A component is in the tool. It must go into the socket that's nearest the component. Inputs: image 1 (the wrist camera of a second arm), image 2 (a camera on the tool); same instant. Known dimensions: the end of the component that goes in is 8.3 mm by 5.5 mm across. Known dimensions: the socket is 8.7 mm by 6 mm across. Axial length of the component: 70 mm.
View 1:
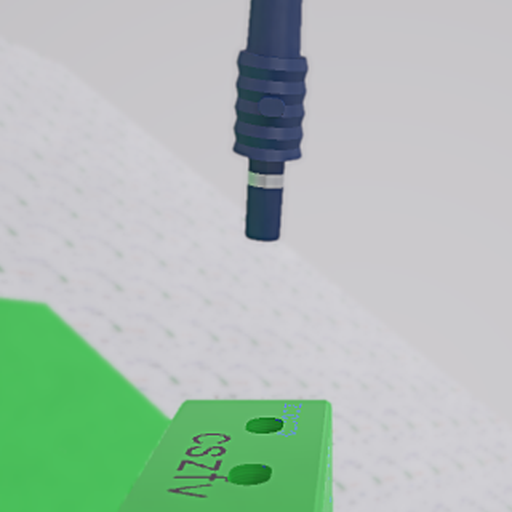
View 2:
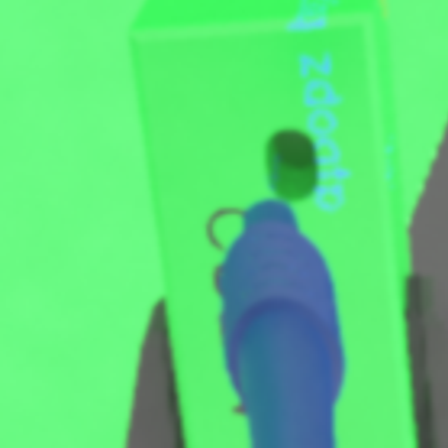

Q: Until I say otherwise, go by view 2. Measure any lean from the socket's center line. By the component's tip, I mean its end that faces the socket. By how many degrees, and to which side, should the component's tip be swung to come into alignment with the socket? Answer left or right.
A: 8 degrees, right
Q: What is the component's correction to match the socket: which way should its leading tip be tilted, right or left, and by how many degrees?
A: Right, 8 degrees
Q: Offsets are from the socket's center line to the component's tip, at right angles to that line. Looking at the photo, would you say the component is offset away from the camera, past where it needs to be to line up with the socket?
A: No
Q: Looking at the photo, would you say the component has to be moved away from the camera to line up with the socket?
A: Yes
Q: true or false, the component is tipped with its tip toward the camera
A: true
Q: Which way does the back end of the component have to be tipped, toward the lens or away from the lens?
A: Toward the lens
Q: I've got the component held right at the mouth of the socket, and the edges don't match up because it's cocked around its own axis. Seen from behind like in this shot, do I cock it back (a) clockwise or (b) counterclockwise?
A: a
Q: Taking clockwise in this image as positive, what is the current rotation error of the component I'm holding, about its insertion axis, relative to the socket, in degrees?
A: -6°
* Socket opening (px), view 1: [264, 425]
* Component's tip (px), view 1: [262, 235]
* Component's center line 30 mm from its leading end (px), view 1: [275, 26]
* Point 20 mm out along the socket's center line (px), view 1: [260, 302]
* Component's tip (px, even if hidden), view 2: [272, 234]
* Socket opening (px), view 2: [291, 165]
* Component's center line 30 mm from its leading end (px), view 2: [287, 388]
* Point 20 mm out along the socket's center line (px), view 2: [279, 225]
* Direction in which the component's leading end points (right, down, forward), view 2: [-0.13, -0.49, 0.86]
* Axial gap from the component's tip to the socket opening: 2.99 cm
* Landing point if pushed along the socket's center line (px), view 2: [291, 143]
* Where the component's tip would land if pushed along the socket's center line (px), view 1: [267, 420]
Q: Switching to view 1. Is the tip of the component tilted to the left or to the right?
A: The tip is tilted to the left.
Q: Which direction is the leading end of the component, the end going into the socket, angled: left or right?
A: left
